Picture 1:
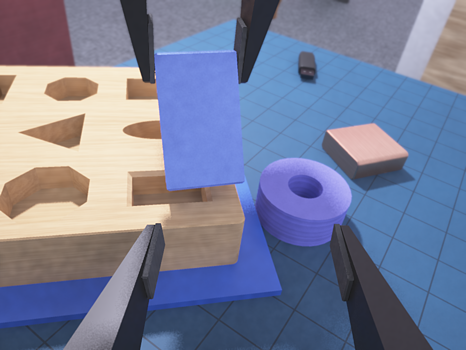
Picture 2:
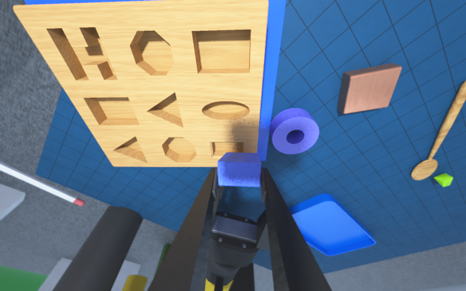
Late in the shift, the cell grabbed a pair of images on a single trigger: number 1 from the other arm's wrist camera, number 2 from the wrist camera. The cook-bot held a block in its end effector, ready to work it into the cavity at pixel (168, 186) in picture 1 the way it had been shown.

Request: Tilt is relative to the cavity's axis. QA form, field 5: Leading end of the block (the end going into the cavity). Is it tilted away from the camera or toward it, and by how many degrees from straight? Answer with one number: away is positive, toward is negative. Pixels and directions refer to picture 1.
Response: -32.2°
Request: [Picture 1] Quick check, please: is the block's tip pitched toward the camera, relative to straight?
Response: Yes
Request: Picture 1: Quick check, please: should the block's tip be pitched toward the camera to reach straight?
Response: No
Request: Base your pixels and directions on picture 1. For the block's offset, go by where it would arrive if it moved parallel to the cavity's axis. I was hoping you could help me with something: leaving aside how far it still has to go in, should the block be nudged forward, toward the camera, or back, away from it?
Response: back
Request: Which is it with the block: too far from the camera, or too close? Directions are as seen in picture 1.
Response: Too close to the camera, 6.7 mm.
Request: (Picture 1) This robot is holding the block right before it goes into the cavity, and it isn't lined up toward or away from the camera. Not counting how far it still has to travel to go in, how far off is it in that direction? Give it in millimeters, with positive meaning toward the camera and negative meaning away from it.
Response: +6.7 mm
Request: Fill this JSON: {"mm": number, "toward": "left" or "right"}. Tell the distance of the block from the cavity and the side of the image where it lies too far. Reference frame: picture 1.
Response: {"mm": 15.7, "toward": "right"}
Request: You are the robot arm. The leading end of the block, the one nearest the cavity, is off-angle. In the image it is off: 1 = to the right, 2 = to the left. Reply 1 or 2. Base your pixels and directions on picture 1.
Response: 1
